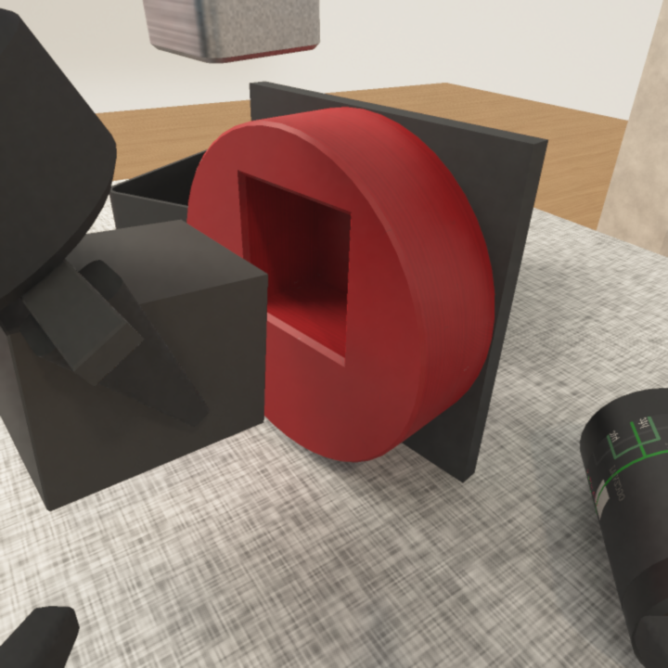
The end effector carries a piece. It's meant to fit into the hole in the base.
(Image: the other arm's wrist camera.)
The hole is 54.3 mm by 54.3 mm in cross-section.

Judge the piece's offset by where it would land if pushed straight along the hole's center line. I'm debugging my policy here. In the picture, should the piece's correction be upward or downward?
Upward
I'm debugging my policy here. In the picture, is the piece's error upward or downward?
Downward
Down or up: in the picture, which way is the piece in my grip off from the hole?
down
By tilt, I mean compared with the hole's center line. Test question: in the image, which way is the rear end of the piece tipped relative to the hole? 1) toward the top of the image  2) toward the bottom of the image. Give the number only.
1
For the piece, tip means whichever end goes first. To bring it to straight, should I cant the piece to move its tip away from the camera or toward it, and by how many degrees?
Tip away from the camera, 2°
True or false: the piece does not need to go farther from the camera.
True
